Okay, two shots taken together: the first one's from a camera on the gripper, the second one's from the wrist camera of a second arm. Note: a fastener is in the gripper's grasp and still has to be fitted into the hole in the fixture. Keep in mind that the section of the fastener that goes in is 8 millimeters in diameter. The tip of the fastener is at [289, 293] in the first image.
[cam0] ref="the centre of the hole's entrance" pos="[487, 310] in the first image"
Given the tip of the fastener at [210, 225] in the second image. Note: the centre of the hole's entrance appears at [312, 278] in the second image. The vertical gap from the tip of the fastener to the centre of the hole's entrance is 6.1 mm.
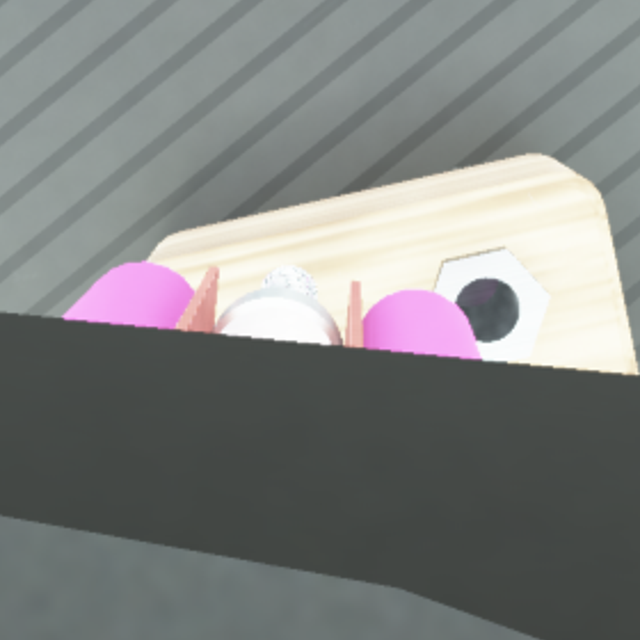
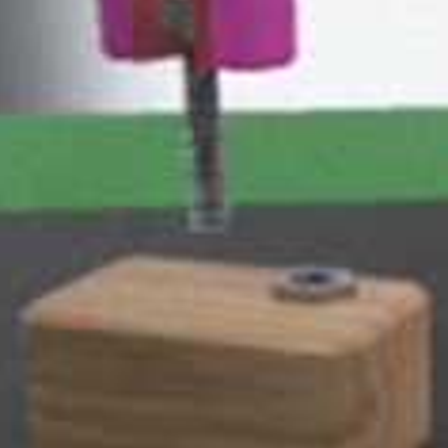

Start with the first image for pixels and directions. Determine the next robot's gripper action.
Move the fastener 27.7 mm to the right and 3.6 mm toward the bottom of the picture. Then guide it straight in.
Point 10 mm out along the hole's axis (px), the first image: [495, 324]
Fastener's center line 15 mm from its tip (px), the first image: [284, 314]
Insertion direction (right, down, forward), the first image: [-0.02, -0.13, 0.99]
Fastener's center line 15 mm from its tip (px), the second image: [205, 149]
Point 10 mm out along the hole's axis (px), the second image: [311, 226]
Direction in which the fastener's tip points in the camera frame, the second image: [0.02, 0.93, 0.37]
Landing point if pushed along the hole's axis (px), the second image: [211, 255]
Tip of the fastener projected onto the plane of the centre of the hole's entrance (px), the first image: [290, 285]
